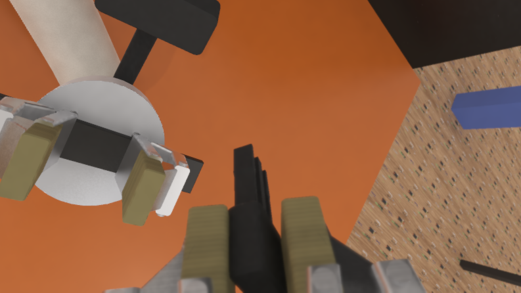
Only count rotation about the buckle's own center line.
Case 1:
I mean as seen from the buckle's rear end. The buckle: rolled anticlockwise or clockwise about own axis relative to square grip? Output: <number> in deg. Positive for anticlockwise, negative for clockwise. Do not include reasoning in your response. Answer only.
18
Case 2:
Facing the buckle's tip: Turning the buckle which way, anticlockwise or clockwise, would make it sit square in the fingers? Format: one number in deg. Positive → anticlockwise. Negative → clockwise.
18
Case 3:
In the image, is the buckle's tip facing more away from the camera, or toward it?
Away
